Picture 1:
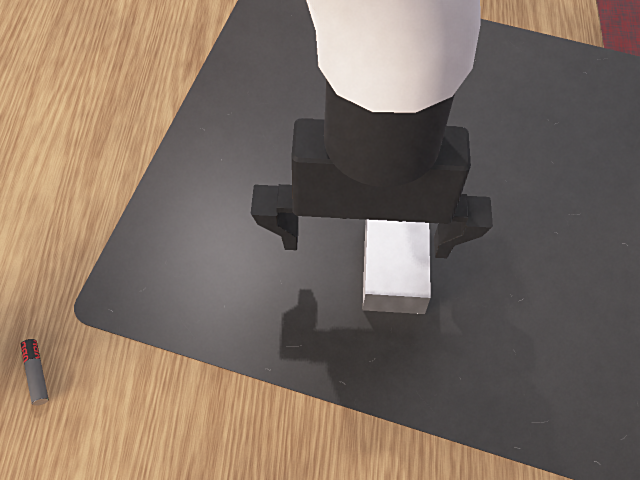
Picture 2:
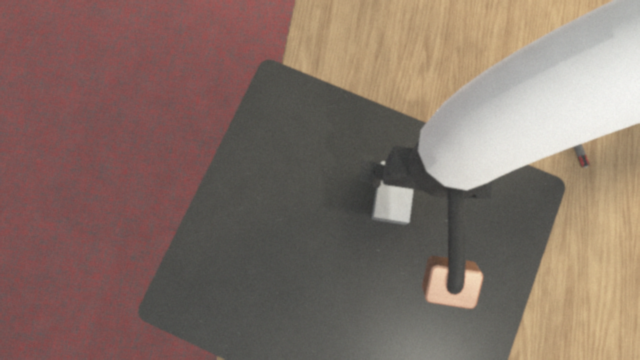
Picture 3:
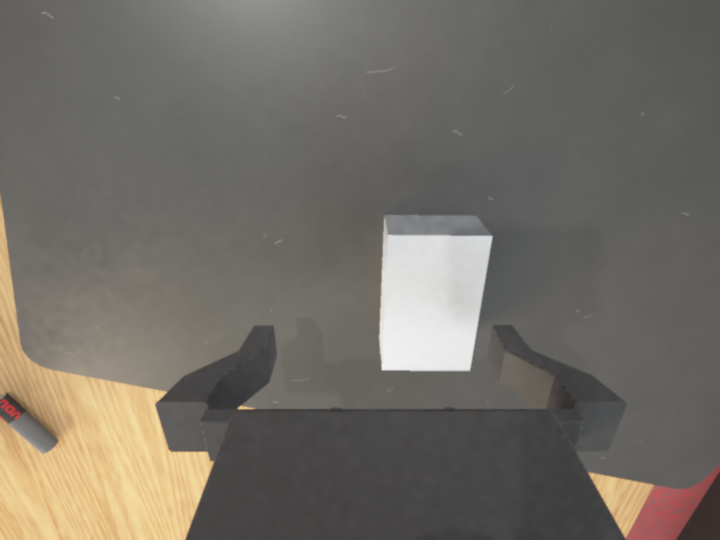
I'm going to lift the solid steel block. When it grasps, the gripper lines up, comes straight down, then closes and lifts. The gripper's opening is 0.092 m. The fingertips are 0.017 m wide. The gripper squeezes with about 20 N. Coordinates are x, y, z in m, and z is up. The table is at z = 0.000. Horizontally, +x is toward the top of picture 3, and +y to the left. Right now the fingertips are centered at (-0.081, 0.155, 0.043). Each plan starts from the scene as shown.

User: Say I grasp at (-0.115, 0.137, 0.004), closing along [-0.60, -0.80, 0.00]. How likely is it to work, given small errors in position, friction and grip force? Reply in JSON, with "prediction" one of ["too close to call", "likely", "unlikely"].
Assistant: {"prediction": "unlikely"}

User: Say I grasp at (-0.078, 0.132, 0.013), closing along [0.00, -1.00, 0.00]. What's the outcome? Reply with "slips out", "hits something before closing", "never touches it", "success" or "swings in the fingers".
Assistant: success

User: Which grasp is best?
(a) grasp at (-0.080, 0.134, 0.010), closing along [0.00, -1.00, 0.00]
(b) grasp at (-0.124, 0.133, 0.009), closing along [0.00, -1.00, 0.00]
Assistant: (a)
